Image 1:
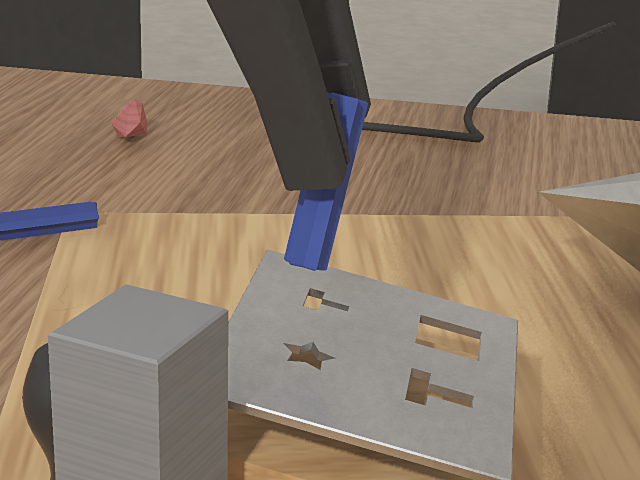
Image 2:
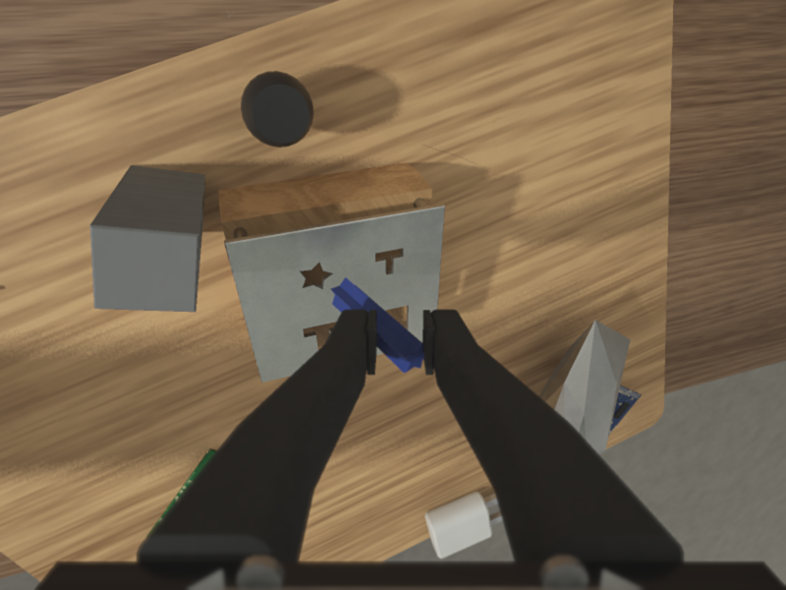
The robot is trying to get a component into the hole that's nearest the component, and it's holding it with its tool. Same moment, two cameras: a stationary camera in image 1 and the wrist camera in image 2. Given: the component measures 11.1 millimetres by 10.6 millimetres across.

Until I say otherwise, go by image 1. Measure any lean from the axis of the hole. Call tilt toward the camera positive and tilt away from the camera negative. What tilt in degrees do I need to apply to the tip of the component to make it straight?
-19°

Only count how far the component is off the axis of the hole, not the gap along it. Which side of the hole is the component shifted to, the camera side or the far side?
The far side, 6.8 mm.

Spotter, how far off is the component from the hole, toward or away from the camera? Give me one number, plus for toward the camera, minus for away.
-6.8 mm

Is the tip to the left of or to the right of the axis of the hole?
left

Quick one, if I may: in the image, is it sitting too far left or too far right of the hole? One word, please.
left

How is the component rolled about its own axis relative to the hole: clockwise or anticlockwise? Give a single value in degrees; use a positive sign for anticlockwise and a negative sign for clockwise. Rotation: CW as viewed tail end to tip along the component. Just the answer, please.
0
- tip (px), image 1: [304, 266]
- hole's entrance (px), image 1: [308, 354]
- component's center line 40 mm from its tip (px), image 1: [343, 108]
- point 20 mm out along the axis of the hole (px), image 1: [326, 284]
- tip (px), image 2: [341, 290]
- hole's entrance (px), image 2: [315, 277]
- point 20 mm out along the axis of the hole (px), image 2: [326, 308]
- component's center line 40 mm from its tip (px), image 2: [411, 353]
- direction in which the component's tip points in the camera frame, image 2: [-0.60, -0.49, 0.63]
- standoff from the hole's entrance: 19.9 mm
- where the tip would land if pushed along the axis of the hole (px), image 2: [329, 260]
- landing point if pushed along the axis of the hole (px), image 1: [286, 335]

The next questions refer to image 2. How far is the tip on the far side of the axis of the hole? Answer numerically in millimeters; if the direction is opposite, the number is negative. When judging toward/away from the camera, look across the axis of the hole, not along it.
-5.4

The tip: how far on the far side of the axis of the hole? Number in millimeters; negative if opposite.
-5.4
